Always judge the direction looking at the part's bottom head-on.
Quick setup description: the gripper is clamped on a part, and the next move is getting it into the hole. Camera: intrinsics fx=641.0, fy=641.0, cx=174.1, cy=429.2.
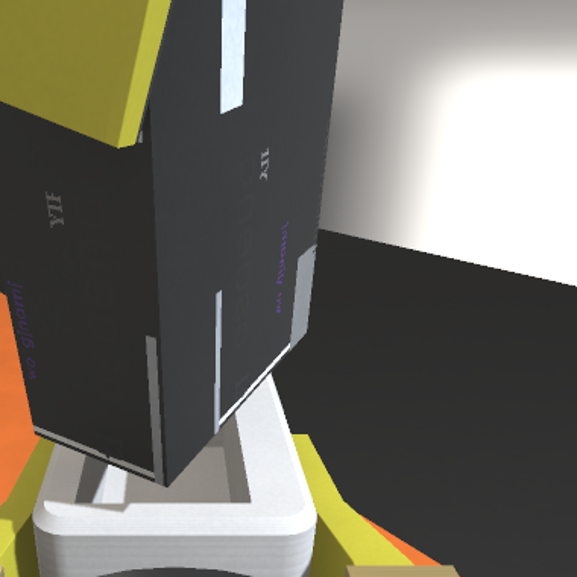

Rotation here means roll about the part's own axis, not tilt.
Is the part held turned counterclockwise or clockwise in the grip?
Counterclockwise
